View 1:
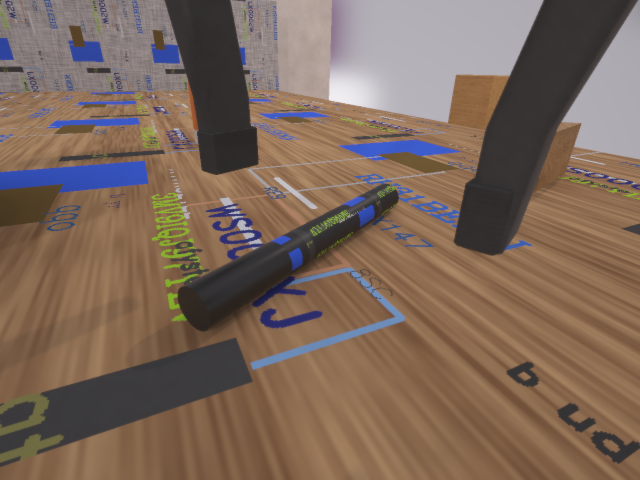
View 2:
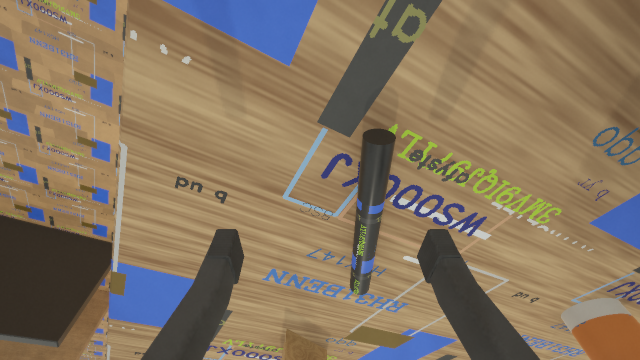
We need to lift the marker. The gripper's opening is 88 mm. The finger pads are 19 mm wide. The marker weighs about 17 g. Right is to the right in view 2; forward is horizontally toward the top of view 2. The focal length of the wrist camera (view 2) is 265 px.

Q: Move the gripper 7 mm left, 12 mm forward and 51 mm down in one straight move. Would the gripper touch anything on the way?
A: Yes.

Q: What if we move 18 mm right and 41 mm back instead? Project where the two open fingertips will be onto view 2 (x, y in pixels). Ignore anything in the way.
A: (284, 287) and (434, 286)

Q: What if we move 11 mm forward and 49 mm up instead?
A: (202, 349) and (476, 346)

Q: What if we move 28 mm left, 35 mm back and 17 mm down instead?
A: (212, 256) and (354, 256)

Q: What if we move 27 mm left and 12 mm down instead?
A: (193, 225) and (363, 226)
